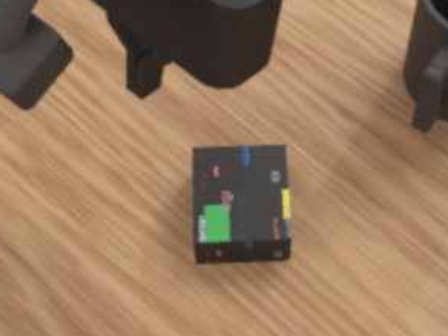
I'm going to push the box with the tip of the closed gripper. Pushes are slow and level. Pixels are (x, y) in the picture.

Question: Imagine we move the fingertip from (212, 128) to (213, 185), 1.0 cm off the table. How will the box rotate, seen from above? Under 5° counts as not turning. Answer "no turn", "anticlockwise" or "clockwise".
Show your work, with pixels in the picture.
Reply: In the picture, it goes mostly down.
The center of mass is at (240, 204).
The push's line passes left of the center of mass.
Pushing down, left of the center of mass, turns it counterclockwise.
Answer: anticlockwise
